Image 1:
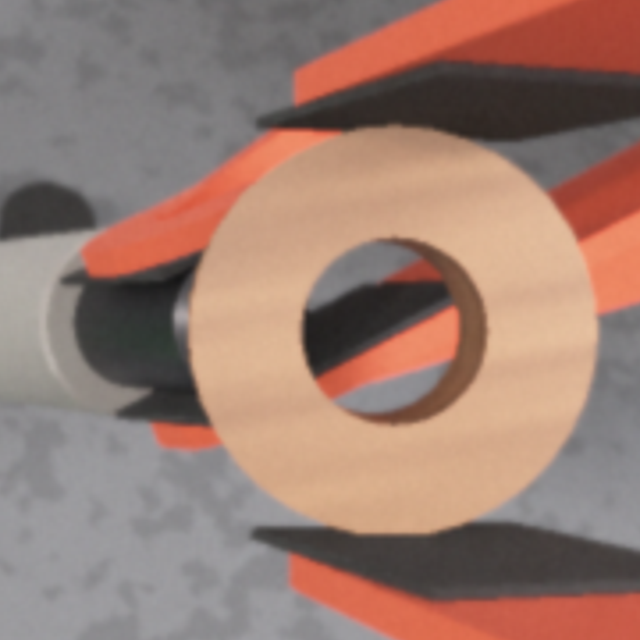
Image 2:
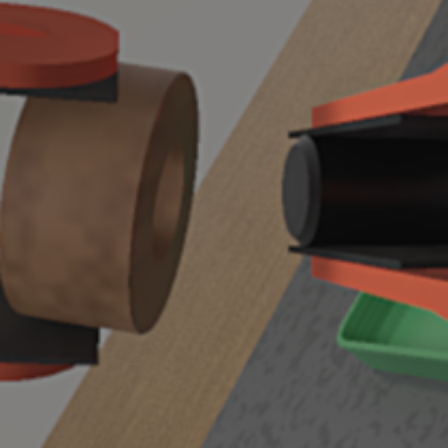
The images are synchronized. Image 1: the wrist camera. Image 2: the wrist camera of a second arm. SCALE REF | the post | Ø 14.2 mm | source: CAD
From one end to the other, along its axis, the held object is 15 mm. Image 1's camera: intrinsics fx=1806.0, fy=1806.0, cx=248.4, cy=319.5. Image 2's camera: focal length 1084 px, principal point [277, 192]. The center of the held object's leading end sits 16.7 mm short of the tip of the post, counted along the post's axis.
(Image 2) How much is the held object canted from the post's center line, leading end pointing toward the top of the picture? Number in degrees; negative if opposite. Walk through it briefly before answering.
Leading end at [168, 203]
10 mm back along its center line: [88, 190]
If it were straight, that would be at [84, 202]
The difference has a component of 12.2 px toward the top of the picture
At about 8.38 px/mm, that's 12.2 / 8.38 = 1.5 mm
Its back end leans asin(1.5 / 10) = 9° that way, so its leading end points toward the bottom of the picture
So: -9

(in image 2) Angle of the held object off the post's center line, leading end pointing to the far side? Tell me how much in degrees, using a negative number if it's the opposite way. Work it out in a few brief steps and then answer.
If it were straight, the held object would be seen about 80° from end-on
It's seen about 102° from end-on
Its back end leans 102 - 80 = 22° to the far side, so its leading end points to the near side
So: -22

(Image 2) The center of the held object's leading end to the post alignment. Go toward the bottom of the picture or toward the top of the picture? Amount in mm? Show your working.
Leading end at [168, 203], post at [294, 190]
Gap along the axis ≈ 16.7 mm
Pushed straight on, it lands at [301, 205]
Its miss has a component of 14.2 px toward the bottom of the picture
Scale that way ≈ 7.95 px/mm
Offset = 14.2 / 7.95 = 1.8 mm
So: up, 1.8 mm

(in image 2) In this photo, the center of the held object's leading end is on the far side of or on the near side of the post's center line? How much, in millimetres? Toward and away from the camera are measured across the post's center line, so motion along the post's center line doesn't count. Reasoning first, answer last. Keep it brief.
Image 2: leading end at [168, 203], post at [294, 190]
Image 1: leading end at [372, 327], post at [248, 323]
Let g be the gap along the axis, d the offset away from image 2's camera, and s the offset downward in image 2
s ≈ 1.8 mm
In image 2 it looks 15.1 mm out along the axis: 0.96 g + 0.29 d = 15.1
In image 1 it looks 10.7 mm out along the axis: 0.44 g - 0.82 d + 0.37 s = 10.7
Solving: g = 16.7 mm, d = -3.3 mm
So: near side, 3.3 mm
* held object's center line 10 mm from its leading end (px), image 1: [386, 330]
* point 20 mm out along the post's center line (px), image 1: [353, 323]
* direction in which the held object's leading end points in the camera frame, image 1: [-0.05, -0.02, 1.00]
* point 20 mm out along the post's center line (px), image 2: [137, 188]
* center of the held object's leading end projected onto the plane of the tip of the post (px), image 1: [284, 326]
